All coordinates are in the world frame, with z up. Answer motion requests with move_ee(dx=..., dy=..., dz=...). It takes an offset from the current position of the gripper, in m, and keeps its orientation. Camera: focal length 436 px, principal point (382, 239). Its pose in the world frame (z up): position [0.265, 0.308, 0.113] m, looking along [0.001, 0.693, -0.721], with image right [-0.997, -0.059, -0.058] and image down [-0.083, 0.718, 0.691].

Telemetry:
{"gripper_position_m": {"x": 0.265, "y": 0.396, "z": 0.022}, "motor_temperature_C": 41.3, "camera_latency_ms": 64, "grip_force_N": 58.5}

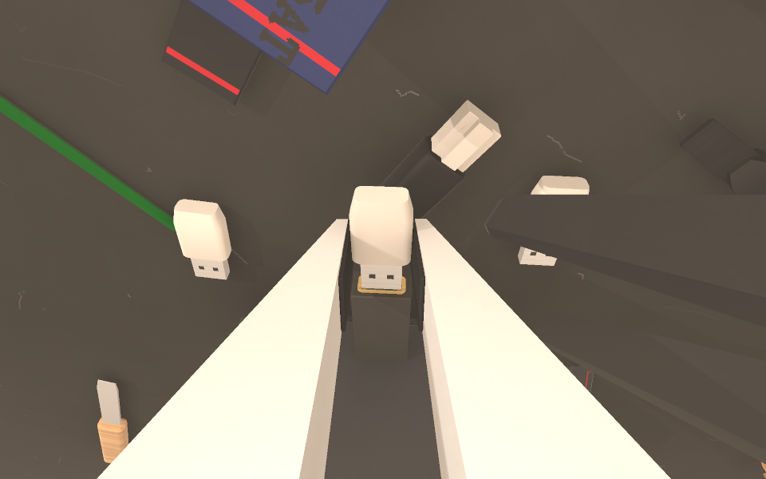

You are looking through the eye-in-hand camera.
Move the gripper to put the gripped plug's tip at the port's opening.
move_ee(dx=0.000, dy=0.000, dz=0.000)
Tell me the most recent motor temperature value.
41.3 C
